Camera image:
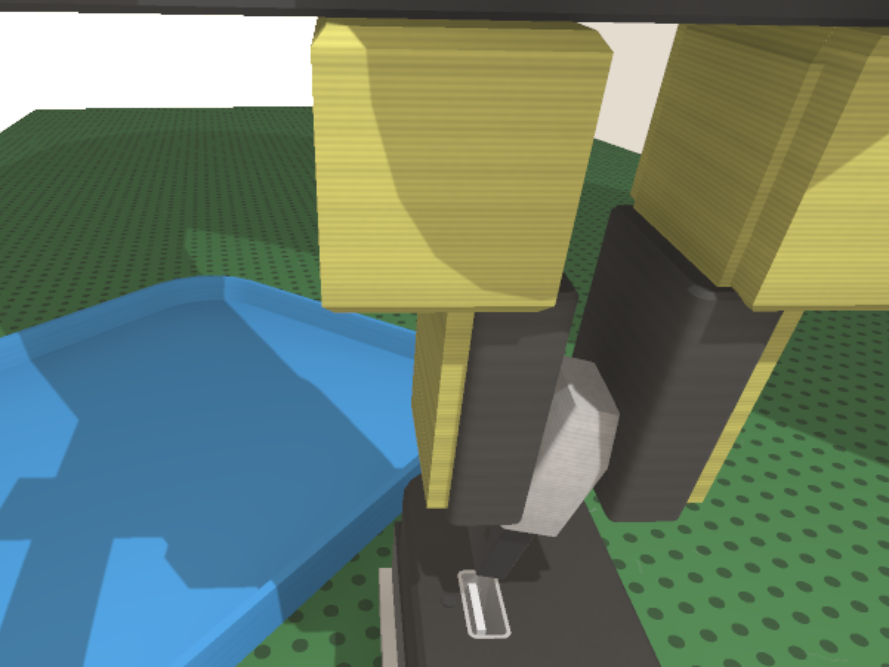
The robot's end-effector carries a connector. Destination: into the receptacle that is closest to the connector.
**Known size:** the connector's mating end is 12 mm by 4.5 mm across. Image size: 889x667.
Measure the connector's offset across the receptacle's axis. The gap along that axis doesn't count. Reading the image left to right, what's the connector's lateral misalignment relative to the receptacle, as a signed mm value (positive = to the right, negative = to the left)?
-1 mm

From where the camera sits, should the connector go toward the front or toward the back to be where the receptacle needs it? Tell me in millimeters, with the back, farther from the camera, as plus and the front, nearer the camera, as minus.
-3 mm

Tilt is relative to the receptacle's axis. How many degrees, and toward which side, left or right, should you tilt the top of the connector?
16 degrees, left

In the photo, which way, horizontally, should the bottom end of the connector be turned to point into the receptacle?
Right

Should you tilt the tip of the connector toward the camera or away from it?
toward

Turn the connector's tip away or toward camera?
toward
